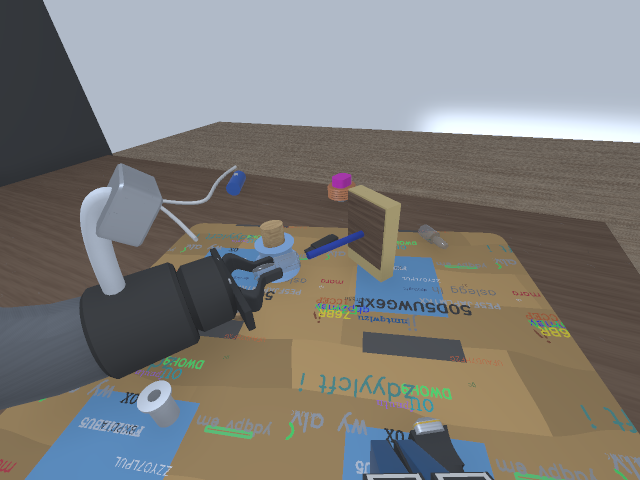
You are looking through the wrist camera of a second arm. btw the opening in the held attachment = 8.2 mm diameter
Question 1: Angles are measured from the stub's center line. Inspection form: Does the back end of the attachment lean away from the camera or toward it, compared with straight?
The back end leans 13° away from the camera.
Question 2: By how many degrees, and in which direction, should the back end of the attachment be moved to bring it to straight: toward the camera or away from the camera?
13°, toward the camera
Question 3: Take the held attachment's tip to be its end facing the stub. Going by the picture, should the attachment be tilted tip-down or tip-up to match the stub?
tip-up
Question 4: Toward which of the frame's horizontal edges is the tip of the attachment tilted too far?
Toward the bottom edge
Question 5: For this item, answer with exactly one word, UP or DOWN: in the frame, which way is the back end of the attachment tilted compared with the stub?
UP
